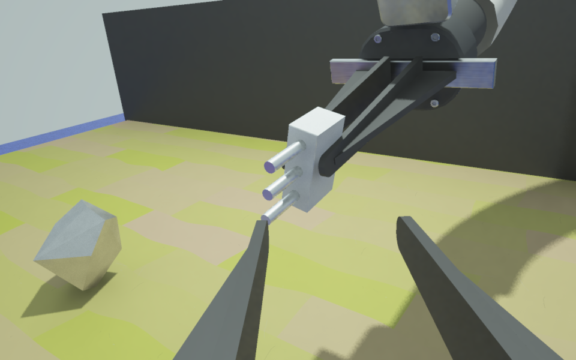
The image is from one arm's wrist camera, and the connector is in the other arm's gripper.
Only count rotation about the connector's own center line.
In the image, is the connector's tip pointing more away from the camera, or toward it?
toward
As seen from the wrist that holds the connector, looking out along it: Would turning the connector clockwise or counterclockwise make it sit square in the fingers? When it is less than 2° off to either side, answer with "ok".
clockwise
